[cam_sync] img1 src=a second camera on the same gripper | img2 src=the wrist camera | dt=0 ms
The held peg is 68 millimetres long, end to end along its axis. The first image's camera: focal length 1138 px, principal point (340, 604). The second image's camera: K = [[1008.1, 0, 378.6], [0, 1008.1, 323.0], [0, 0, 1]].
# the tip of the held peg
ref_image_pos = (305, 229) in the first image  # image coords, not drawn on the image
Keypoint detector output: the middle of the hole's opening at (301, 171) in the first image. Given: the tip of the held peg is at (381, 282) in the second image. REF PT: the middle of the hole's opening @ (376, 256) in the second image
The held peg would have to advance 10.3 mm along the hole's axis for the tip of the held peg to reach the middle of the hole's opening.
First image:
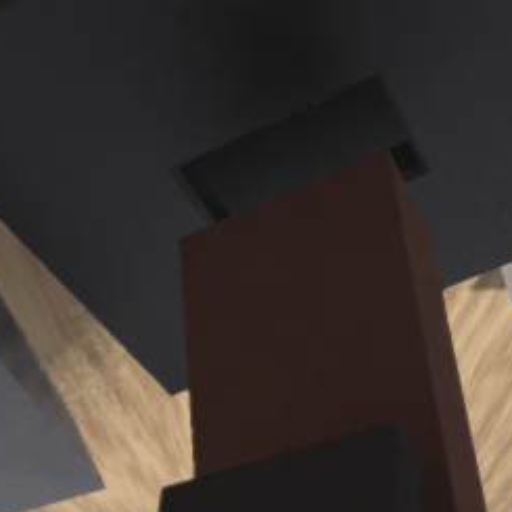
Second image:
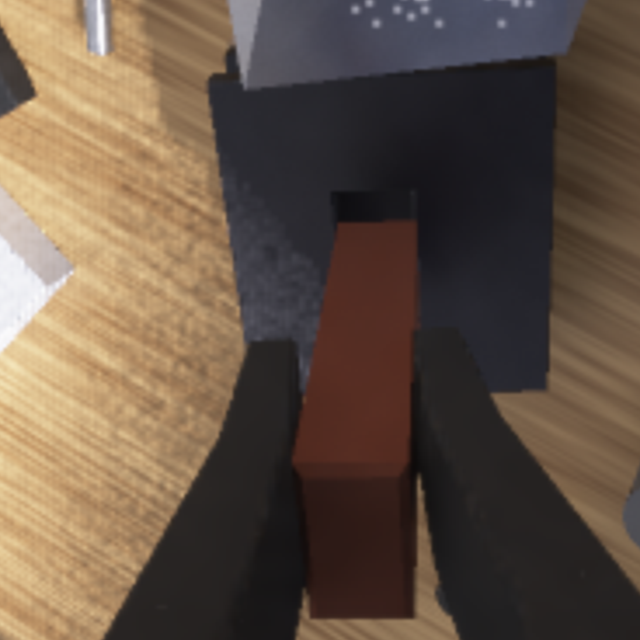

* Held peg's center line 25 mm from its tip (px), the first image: (329, 409)
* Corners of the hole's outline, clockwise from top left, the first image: (176, 172), (377, 79), (421, 170), (234, 250)
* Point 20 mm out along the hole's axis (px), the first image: (318, 301)
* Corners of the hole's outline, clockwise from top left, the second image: (334, 195), (411, 192), (416, 314), (345, 316)
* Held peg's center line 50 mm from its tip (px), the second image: (364, 456)
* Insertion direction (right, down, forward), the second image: [0.05, -0.50, 0.86]
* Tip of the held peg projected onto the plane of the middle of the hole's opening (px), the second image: (383, 256)
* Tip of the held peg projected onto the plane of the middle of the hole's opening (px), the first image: (296, 163)
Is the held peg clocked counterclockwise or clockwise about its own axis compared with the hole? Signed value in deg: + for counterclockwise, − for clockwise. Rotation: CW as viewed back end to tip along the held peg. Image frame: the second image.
-1
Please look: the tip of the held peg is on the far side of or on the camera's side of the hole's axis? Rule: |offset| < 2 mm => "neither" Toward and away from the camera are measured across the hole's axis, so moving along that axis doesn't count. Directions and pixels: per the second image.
neither
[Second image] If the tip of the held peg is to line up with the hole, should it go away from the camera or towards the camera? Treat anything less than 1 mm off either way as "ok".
ok
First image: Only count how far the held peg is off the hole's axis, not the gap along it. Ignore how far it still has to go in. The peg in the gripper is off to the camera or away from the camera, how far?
To the camera, 1.2 mm.
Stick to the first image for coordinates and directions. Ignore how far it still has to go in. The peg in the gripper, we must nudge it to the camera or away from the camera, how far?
Away from the camera, 1.2 mm.
